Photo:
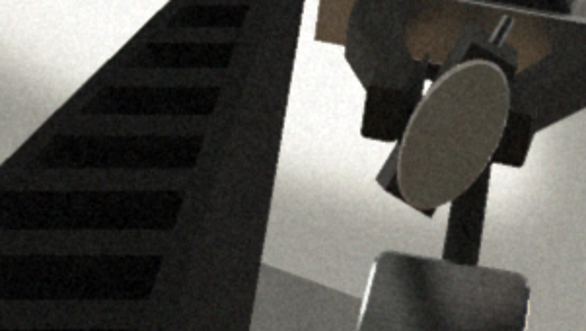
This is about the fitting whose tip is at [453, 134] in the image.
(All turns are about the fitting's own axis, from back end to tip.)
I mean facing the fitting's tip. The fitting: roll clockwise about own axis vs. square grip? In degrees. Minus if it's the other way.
20
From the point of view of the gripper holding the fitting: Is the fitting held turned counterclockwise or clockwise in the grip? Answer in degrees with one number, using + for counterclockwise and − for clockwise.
20
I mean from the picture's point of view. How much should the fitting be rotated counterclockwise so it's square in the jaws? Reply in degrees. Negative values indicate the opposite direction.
20
